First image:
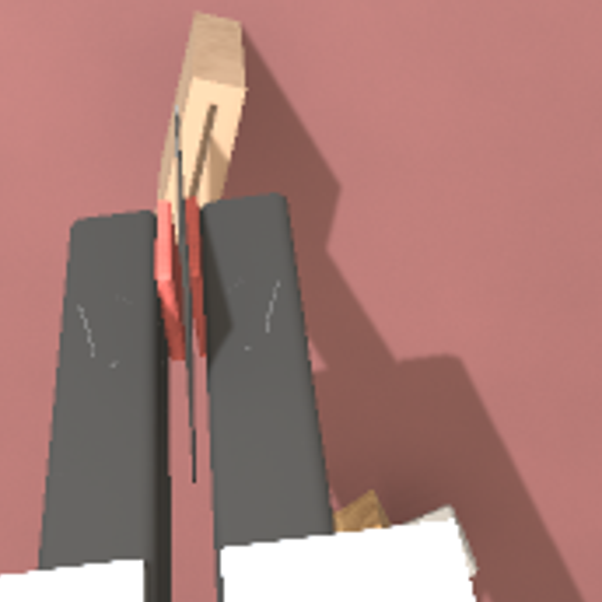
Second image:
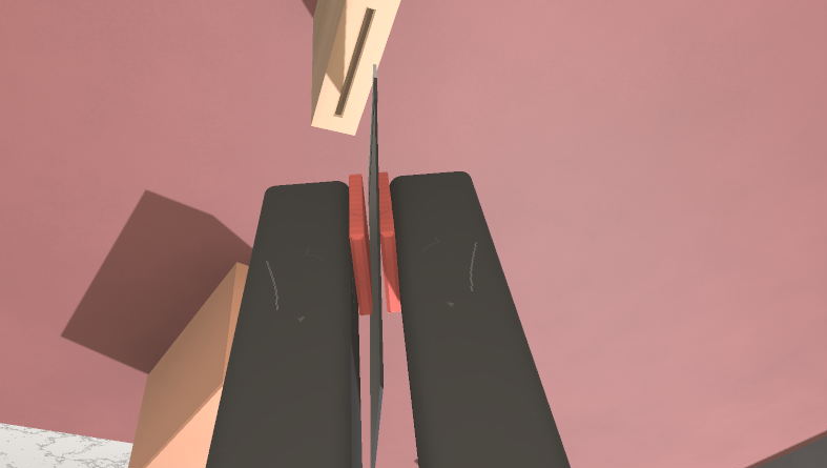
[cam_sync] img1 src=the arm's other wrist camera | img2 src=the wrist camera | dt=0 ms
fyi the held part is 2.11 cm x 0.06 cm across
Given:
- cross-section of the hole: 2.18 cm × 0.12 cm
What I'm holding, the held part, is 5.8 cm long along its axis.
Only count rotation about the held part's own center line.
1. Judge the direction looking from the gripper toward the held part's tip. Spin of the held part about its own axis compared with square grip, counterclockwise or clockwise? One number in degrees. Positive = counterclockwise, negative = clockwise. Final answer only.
-7

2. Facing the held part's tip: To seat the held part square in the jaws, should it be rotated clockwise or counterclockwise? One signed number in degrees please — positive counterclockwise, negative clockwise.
-7

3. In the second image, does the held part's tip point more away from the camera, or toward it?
away
